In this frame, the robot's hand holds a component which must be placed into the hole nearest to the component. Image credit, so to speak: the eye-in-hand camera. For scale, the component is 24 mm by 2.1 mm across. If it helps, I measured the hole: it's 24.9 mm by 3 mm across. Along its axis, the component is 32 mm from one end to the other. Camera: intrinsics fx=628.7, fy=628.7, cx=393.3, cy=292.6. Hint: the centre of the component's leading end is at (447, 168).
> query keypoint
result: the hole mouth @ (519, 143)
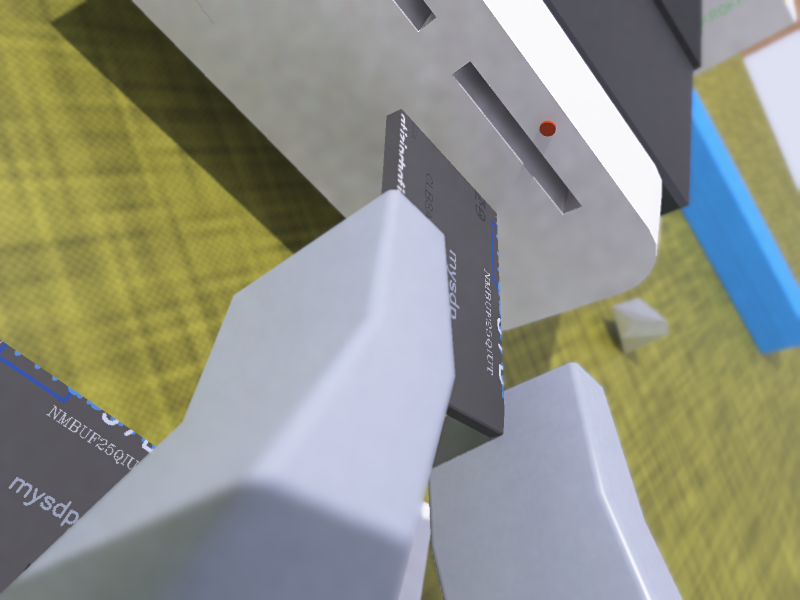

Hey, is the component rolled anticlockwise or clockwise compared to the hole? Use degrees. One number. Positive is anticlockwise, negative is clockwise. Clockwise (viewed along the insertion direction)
-12
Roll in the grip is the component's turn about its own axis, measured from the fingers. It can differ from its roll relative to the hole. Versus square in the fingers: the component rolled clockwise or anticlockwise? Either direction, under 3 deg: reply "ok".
clockwise
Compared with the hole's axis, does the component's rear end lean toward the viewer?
no
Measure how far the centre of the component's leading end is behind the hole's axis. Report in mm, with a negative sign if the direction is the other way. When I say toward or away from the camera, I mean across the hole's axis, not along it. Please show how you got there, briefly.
Leading end at (447, 168), hole at (519, 143)
Gap along the axis ≈ 6.0 mm
Pushed straight in, it lands at (459, 142)
Its miss has a component of 21.4 px away from the viewer
Scale that way ≈ 6.46 px/mm
Offset = 21.4 / 6.46 = 3.3 mm
=> +3.3
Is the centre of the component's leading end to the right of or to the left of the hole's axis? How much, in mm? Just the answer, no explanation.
left, 7.5 mm
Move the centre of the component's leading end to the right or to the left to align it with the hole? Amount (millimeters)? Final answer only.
right, 7.5 mm
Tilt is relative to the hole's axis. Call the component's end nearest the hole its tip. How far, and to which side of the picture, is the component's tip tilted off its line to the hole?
18° to the left
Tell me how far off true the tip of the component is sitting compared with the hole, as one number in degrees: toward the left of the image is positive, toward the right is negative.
18°
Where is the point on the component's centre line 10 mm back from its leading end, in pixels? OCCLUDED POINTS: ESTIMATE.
(446, 233)
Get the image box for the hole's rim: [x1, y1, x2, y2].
[451, 61, 582, 214]
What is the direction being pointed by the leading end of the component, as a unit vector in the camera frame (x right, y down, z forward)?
[0.04, -0.88, 0.47]
